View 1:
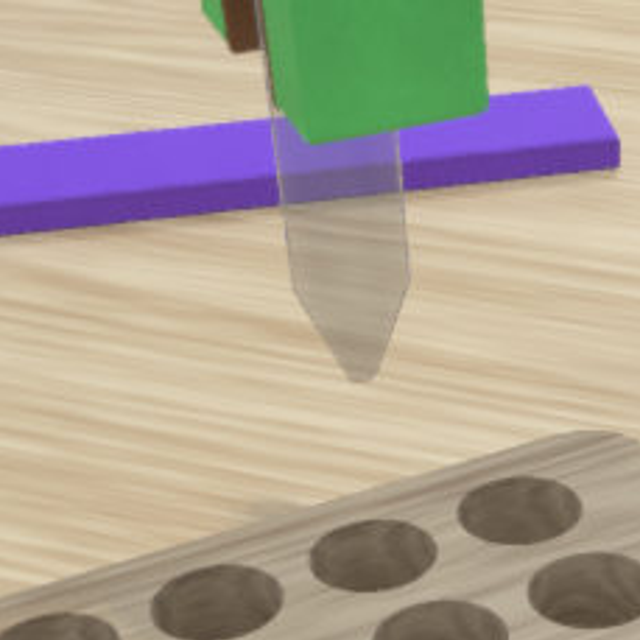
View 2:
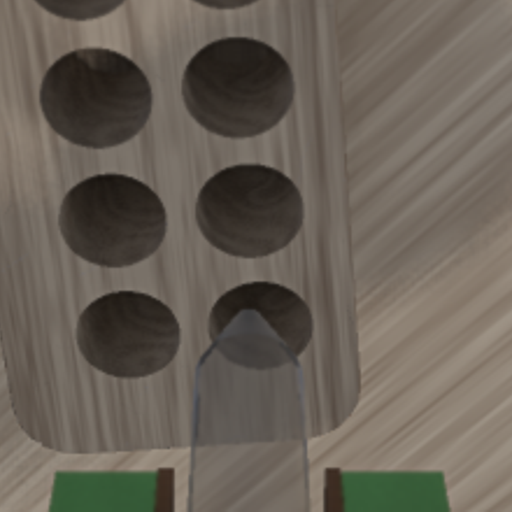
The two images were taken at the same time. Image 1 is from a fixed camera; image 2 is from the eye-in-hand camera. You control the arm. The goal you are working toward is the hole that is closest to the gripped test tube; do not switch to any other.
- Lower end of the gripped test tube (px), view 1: (361, 376)
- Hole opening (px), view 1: (372, 554)
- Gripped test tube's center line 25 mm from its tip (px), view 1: (338, 167)
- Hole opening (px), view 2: (249, 211)
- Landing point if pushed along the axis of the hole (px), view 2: (248, 217)

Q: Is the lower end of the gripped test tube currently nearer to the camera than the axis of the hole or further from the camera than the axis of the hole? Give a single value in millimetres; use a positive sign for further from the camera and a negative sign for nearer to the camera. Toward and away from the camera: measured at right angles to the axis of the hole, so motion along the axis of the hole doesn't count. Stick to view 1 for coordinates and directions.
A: 0.1
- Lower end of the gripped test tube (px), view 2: (248, 319)
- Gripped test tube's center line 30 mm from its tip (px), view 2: (248, 486)
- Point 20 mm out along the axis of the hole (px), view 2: (249, 292)
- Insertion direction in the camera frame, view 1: [0.02, 0.79, 0.61]
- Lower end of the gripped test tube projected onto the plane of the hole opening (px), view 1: (381, 553)
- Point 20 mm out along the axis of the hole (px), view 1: (356, 411)
